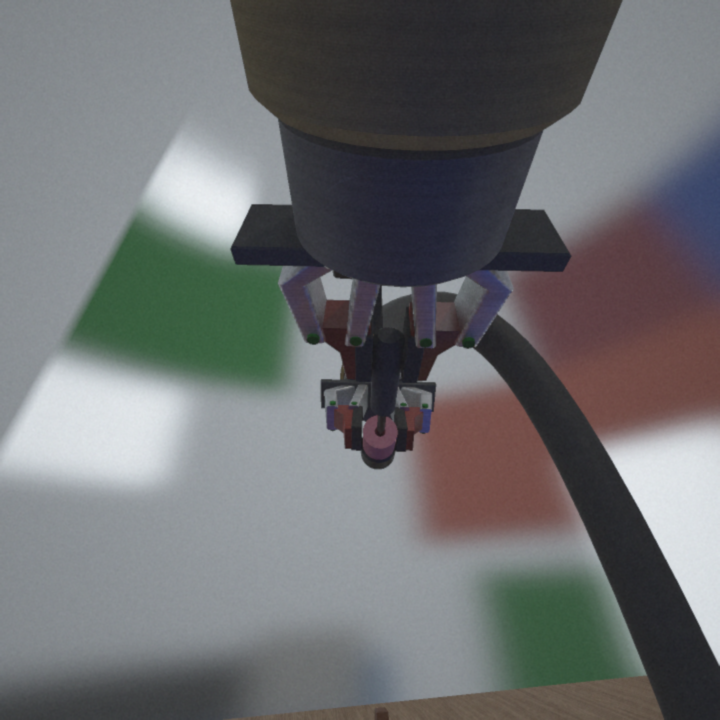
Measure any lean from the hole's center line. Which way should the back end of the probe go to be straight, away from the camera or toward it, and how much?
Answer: Toward the camera, 6 degrees.
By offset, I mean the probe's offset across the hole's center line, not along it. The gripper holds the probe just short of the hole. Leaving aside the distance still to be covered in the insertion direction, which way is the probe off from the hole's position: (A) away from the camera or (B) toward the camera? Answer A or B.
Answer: B
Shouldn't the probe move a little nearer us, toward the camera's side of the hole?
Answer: No
